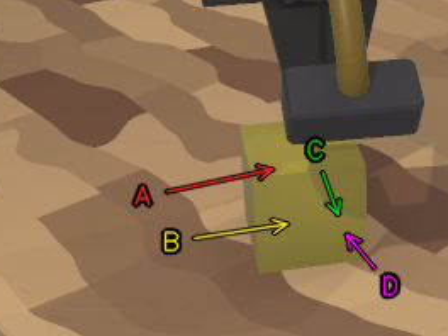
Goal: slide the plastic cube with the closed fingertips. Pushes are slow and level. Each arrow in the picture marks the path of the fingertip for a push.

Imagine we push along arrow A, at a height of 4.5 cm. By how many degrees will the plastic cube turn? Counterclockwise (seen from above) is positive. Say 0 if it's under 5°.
0
